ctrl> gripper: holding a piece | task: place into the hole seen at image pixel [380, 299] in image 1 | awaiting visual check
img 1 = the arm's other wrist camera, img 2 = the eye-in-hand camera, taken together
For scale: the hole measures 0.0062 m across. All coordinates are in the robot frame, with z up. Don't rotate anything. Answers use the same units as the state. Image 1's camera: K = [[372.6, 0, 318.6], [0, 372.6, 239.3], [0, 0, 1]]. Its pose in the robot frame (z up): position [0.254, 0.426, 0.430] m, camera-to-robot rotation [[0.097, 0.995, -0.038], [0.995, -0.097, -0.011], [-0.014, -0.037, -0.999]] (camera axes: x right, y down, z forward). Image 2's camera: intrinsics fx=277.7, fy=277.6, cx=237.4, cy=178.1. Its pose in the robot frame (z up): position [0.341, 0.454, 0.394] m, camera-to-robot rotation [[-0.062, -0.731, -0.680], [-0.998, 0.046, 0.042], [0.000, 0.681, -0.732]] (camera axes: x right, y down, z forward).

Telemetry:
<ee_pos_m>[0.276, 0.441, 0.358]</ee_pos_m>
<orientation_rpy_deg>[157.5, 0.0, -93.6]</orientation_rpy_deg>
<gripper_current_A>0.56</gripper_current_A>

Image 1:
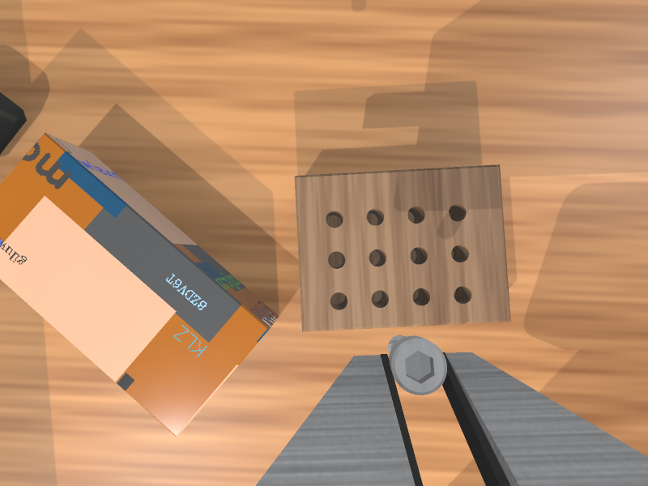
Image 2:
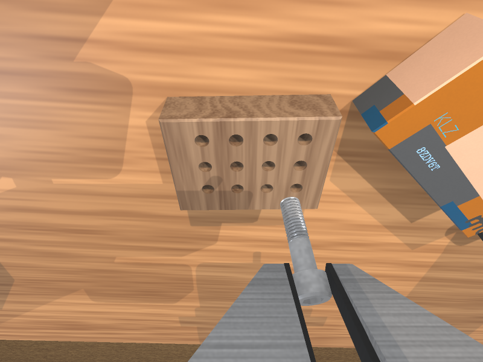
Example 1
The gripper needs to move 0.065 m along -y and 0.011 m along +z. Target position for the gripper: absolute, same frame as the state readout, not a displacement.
[0.276, 0.376, 0.369]

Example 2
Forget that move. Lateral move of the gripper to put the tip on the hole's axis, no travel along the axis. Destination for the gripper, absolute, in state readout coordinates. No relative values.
[0.270, 0.443, 0.358]
